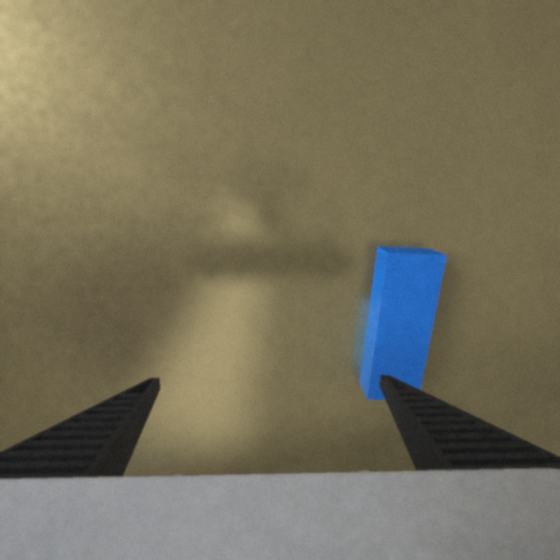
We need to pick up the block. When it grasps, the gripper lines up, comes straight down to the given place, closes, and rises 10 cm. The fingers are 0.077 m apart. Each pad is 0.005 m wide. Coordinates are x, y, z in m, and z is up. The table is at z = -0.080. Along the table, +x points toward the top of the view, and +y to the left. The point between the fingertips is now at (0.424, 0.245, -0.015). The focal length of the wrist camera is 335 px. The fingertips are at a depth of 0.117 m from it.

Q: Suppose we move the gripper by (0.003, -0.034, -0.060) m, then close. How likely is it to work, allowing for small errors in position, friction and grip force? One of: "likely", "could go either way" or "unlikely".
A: unlikely

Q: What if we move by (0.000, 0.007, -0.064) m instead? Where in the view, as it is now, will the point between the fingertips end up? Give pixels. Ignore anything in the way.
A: (257, 312)

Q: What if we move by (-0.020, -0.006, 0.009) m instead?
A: (289, 448)
